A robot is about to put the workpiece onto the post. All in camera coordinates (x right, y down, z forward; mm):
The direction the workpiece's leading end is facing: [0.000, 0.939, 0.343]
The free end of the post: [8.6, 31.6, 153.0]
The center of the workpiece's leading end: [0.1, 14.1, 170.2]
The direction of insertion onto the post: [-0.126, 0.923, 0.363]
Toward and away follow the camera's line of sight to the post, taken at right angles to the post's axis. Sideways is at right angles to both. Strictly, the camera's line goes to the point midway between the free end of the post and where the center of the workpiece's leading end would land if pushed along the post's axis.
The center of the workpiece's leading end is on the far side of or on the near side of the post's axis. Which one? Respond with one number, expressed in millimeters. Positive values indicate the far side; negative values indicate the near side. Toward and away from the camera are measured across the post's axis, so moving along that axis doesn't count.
21.4

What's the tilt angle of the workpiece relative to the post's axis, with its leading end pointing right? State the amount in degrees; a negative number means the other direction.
7.4

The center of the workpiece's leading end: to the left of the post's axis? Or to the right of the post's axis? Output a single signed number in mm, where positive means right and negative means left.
-12.0

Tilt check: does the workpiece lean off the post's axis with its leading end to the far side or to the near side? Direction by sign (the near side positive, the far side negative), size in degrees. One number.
0.6
